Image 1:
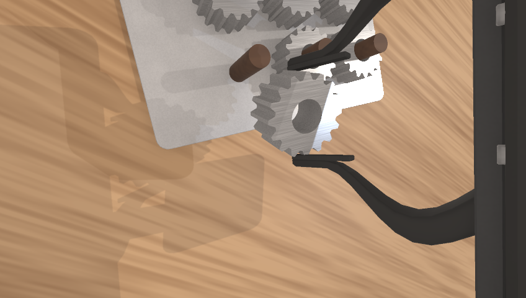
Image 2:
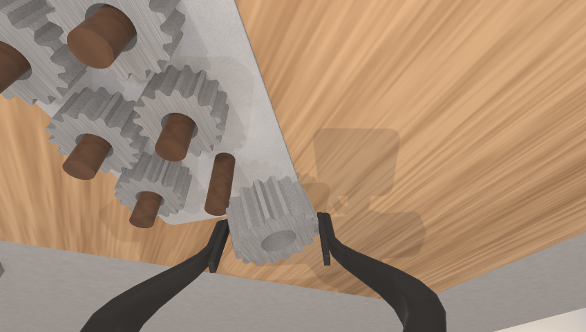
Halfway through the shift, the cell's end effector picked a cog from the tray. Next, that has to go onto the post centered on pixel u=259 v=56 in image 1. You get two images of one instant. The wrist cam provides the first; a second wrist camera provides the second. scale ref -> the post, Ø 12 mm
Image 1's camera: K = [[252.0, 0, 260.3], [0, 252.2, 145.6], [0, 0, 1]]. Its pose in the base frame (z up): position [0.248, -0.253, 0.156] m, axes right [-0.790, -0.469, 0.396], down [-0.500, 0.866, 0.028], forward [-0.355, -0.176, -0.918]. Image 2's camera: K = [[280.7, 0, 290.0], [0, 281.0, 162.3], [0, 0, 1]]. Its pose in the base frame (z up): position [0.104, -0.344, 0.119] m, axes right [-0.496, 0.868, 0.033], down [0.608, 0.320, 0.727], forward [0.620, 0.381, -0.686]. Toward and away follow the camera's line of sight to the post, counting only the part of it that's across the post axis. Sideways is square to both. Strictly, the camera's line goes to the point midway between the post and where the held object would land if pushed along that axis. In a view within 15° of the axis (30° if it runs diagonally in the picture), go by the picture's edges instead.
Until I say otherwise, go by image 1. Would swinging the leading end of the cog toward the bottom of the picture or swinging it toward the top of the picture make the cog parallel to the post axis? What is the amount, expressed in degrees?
Down, 14.9°
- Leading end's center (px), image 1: (285, 108)
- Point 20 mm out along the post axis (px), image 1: (278, 42)
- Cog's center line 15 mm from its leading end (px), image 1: (301, 114)
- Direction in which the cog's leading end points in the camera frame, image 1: [-0.40, -0.30, 0.87]
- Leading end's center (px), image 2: (266, 204)
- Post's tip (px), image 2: (216, 209)
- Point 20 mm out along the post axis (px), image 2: (210, 246)
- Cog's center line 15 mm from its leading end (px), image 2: (275, 231)
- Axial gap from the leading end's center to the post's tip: 6 mm
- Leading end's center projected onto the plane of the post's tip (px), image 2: (267, 193)
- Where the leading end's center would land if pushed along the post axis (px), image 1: (279, 109)
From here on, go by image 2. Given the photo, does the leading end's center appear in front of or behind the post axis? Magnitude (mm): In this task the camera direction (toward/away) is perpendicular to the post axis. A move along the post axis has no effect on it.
In front, 17 mm
